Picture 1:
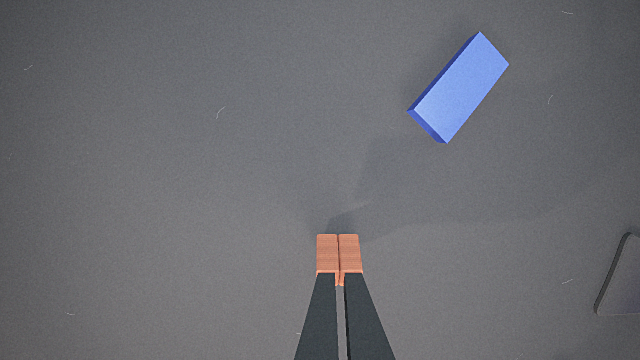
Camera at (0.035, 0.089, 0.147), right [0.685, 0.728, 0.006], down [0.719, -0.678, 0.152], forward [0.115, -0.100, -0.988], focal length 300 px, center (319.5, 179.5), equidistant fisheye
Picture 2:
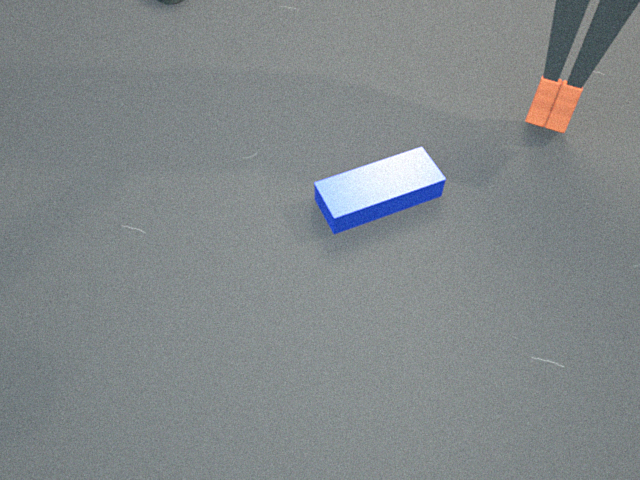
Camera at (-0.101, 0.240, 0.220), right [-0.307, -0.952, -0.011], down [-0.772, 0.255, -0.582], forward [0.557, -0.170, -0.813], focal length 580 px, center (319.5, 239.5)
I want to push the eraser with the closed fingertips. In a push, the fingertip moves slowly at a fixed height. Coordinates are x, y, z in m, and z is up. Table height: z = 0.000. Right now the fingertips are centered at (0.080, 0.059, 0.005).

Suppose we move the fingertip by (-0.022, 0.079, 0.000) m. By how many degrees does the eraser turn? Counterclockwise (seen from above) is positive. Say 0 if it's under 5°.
-7
